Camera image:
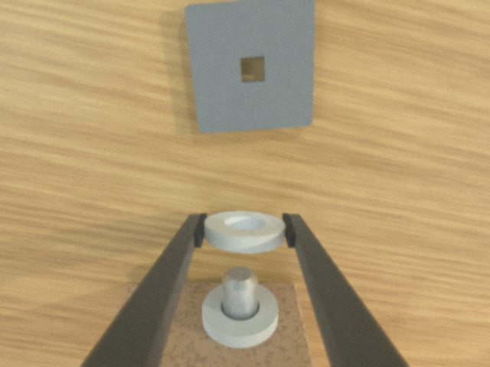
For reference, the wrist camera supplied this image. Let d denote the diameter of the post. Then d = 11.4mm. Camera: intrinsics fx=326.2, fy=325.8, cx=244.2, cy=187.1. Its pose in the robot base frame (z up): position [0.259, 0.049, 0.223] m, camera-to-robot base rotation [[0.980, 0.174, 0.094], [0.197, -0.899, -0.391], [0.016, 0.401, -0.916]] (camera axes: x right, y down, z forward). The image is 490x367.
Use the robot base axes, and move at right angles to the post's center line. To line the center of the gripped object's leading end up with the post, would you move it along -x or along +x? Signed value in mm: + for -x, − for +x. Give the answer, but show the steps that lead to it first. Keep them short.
Move right ≈ -1.4 mm, along [0.98, 0.19, 0.01]
Move to the far side ≈ -4.6 mm, along [0.01, 0.00, -1.00]
x: -1.4 × 0.98 + -4.6 × 0.01 = -1.4 mm
Answer: 1.4

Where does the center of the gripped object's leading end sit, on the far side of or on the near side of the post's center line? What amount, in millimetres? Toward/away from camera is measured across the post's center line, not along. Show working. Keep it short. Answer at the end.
Leading end at (244, 237), post at (240, 273)
Gap along the axis ≈ 10.4 mm
Pushed straight on, it lands at (244, 264)
Its miss has a component of 9.0 px to the far side
Scale that way ≈ 1.96 px/mm
Offset = 9.0 / 1.96 = 4.6 mm
Answer: Far side, 4.6 mm

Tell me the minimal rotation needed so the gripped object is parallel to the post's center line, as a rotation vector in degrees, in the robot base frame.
[11, 2, 3]

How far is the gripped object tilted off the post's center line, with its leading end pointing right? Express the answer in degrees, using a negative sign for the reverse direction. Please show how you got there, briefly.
Leading end at (244, 237)
10 mm back along its center line: (245, 206)
If it were straight, that would be at (244, 209)
The difference has a component of 1.4 px right
At about 3.28 px/mm, that's 1.4 / 3.28 = 0.4 mm
Its rear end leans asin(0.4 / 10) = 2° that way, so its leading end points left
Answer: -2

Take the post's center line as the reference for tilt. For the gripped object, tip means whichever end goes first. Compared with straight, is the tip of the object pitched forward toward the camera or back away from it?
The tip is pitched forward toward the camera.

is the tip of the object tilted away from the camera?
no

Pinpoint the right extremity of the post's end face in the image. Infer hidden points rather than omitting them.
(251, 273)

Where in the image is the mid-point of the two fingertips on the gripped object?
(244, 218)

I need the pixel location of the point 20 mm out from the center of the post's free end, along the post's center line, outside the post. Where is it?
(239, 217)
